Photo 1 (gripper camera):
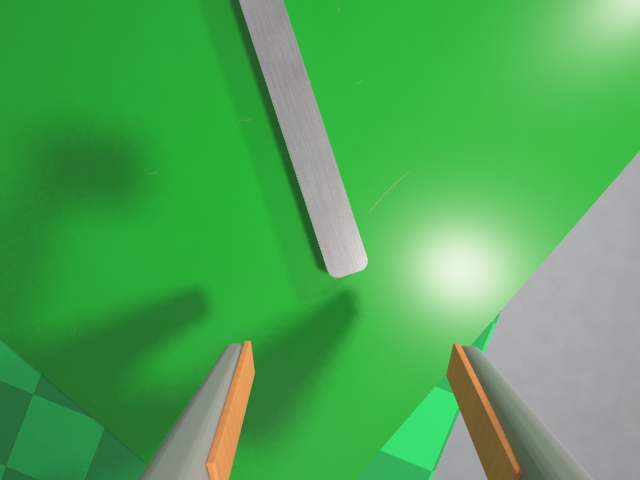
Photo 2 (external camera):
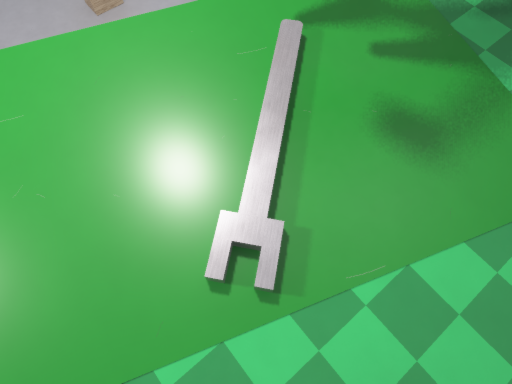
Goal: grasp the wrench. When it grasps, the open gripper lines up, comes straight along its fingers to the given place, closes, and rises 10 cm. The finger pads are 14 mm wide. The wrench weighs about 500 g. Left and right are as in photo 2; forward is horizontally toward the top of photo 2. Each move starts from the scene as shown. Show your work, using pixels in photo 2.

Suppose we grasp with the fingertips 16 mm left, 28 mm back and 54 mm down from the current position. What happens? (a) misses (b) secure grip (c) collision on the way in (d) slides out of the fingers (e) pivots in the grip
Open fingertips: (258, 18) and (321, 43)
Their height above the table: 10 mm
Way in: clear.
The fingers overlap it by 6 mm from their tips.
Width at the pads: 23 mm
Once gripped, the pads press on it about 20° from head-on.
Weight: about 500 g
Center of mass: (267, 143)
That's more twist than the pads can resist.
Answer: e

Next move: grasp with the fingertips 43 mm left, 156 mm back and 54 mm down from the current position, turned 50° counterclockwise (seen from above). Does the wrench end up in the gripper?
Open fingertips: (221, 166) and (299, 140)
Their height above the table: 9 mm
Way in: clear.
The fingers overlap it by 6 mm from their tips.
They meet a corner or a slope.
That's too steep for friction to hold.
Answer: No.

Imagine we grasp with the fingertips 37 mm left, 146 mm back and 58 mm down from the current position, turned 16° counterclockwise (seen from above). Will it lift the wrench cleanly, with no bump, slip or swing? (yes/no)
Open fingertips: (228, 137) and (308, 153)
Their height above the table: 5 mm
Way in: clear.
The fingers overlap it by 11 mm from their tips.
Width at the pads: 19 mm
Once gripped, the pads press on it head-on.
Weight: about 500 g
Center of mass: (267, 143)
The pads can hold that.
Answer: yes

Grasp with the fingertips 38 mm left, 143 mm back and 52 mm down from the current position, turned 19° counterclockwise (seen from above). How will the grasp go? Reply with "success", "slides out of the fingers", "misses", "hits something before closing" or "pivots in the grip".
Open fingertips: (226, 131) and (309, 144)
Their height above the table: 11 mm
Way in: clear.
The fingers overlap it by 4 mm from their tips.
Width at the pads: 19 mm
Once gripped, the pads press on it head-on.
Weight: about 500 g
Center of mass: (267, 143)
The pads can hold that.
Answer: success
